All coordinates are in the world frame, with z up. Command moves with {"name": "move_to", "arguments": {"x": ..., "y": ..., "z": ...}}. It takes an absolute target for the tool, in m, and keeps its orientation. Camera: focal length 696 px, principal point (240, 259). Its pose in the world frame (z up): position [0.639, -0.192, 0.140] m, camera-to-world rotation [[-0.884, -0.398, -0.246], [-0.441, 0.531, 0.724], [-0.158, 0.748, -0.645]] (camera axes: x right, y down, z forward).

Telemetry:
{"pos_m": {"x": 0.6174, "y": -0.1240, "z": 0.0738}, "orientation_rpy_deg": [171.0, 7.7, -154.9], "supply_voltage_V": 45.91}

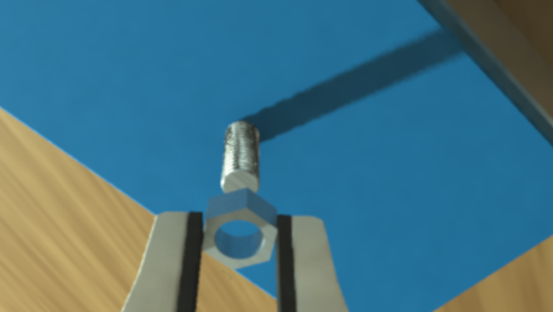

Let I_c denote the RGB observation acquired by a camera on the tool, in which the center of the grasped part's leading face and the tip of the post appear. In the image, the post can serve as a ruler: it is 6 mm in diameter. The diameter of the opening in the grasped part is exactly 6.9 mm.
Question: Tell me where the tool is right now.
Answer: {"x": 0.6174, "y": -0.1240, "z": 0.0738}
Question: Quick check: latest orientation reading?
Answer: [171.0, 7.7, -154.9]
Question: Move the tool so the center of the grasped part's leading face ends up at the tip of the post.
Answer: {"name": "move_to", "arguments": {"x": 0.6175, "y": -0.1209, "z": 0.0644}}
